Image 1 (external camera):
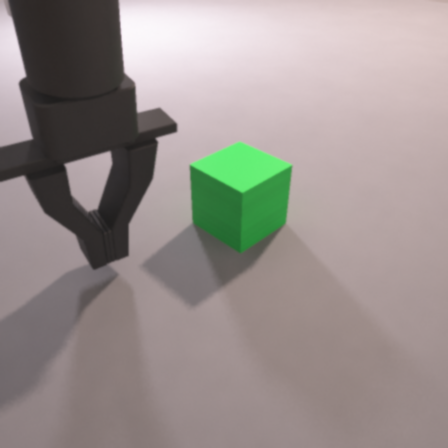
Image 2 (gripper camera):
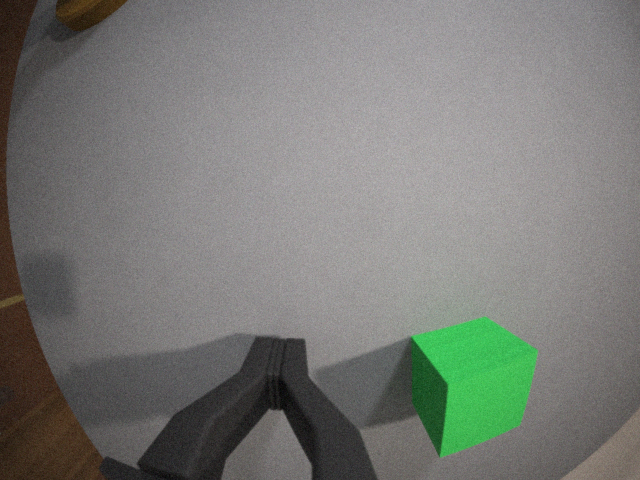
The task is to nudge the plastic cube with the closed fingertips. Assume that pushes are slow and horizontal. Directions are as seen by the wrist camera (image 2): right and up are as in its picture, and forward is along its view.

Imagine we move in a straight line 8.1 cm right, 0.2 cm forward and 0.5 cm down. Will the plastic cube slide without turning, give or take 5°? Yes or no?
No

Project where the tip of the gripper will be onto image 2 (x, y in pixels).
[444, 355]

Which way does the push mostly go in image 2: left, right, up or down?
right

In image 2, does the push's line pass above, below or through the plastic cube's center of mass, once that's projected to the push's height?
Above it

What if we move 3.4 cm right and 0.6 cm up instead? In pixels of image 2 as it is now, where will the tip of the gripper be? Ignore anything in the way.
[355, 344]
